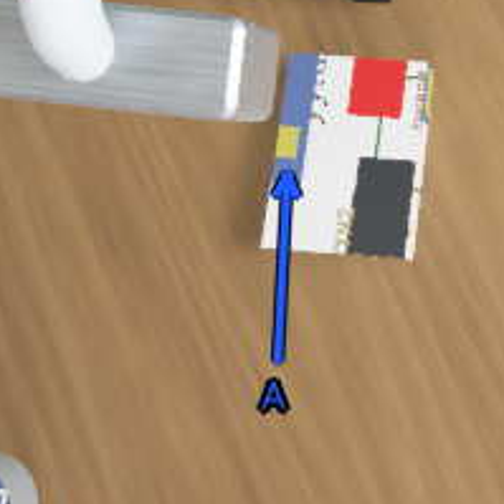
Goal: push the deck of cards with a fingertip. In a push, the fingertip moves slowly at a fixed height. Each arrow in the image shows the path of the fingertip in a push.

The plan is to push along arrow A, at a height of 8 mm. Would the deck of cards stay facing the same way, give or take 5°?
No.
